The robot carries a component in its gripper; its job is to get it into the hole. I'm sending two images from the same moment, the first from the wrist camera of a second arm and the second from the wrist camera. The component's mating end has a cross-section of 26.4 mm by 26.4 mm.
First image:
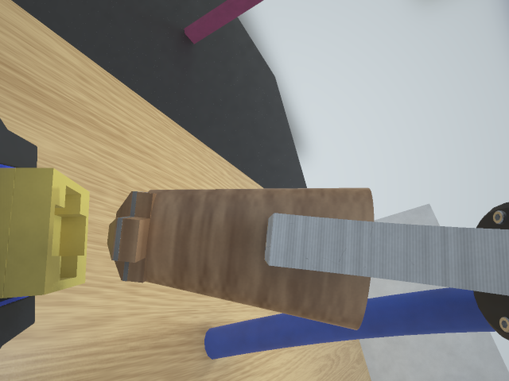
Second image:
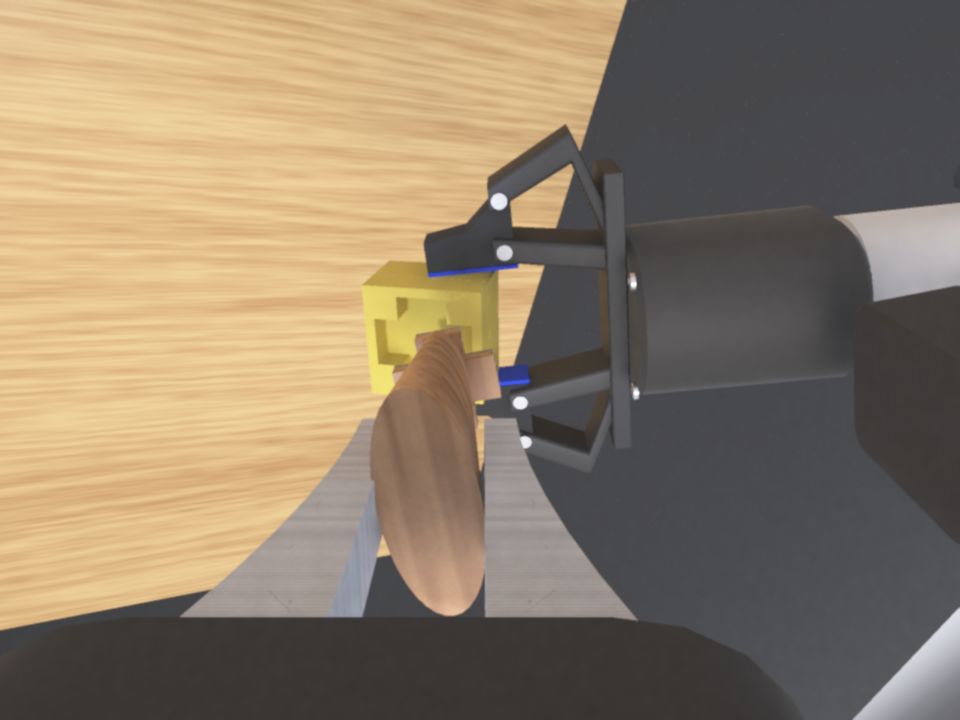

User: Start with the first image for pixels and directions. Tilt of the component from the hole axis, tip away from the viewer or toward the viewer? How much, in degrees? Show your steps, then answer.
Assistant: If it were straight, the component would be seen about 79° from end-on
It's seen about 65° from end-on
Its tail end leans 79 - 65 = 14° toward the viewer, so its tip points away from the viewer
Answer: Away, 14°
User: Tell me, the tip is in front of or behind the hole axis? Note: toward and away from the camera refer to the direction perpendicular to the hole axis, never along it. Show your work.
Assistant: The first image: tip at (118, 231), hole at (71, 233)
The second image: tip at (448, 371), hole at (423, 345)
Let g be the gap along the axis, d the offset away from the first image's camera, and s the offset downward in the first image
s ≈ 0.2 mm
In the first image it looks 12.6 mm out along the axis: 0.95 g + 0.31 d = 12.6
In the second image it looks 9.7 mm across the axis (right is positive): -0.77 d - 0.64 s = 9.7
Solving: g = 17.4 mm, d = -12.8 mm
Answer: In front
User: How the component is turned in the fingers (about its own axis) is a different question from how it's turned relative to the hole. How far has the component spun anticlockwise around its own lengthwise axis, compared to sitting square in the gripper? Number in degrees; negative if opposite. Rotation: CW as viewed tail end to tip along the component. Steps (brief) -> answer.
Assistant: Across its tip, its midline runs from (116, 251) to (120, 211)
Square in the fingers, that would run from (114, 252) to (122, 212)
So it's rolled about 10° anticlockwise
Answer: +10
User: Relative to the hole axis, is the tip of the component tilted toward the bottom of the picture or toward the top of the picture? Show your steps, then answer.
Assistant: Tip at (118, 231)
30 mm back along its center line: (213, 241)
If it were straight, that would be at (214, 227)
The difference has a component of 13.4 px toward the bottom of the picture
At about 3.11 px/mm, that's 13.4 / 3.11 = 4.3 mm
Its tail end leans asin(4.3 / 30) = 8° that way, so its tip points toward the top of the picture
Answer: Up
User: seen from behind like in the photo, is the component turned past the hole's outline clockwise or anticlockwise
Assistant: anticlockwise
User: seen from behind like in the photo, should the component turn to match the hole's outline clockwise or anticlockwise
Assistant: clockwise
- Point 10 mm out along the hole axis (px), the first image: (103, 231)
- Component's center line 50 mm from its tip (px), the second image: (438, 445)
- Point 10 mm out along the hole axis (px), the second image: (413, 360)
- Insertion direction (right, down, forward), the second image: [0.23, -0.43, 0.87]
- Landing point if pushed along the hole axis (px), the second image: (464, 345)
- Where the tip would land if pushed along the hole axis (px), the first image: (56, 234)
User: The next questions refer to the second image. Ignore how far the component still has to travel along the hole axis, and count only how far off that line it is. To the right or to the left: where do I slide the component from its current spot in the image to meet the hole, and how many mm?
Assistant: To the left, 12.6 mm
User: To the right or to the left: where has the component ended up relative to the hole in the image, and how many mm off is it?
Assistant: To the right, 12.6 mm
